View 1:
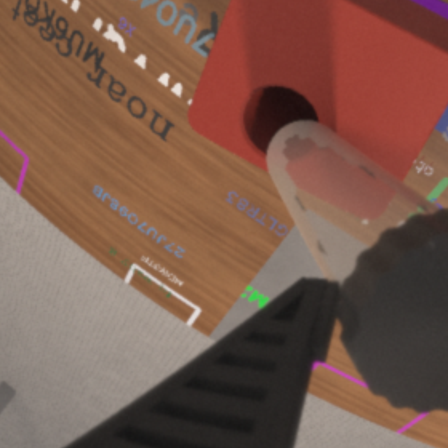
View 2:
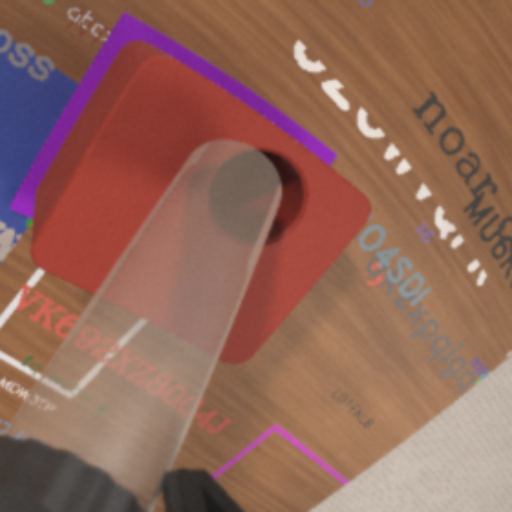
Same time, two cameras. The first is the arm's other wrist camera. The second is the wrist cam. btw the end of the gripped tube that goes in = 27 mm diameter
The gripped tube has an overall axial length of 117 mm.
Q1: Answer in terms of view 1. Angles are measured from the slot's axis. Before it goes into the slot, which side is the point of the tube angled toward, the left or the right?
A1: It's angled toward the left.
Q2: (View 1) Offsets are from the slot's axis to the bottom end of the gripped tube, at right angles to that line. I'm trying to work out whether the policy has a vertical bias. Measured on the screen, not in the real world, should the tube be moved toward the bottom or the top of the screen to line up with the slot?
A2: Top
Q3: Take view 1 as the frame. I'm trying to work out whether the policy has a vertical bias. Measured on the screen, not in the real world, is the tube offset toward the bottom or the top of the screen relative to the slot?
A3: Bottom
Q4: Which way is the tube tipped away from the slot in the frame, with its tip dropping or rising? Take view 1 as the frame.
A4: dropping
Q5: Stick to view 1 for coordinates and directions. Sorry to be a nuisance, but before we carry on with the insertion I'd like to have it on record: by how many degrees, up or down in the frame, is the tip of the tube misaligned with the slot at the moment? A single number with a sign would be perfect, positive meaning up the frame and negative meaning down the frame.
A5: -12°
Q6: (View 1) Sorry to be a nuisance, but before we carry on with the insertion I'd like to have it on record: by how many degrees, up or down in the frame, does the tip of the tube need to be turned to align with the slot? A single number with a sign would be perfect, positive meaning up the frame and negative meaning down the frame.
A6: +12°
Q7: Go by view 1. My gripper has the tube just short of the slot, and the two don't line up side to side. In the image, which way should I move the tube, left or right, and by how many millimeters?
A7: Left, 11 mm
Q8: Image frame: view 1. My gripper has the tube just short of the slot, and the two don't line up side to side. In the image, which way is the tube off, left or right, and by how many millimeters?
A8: Right, 11 mm
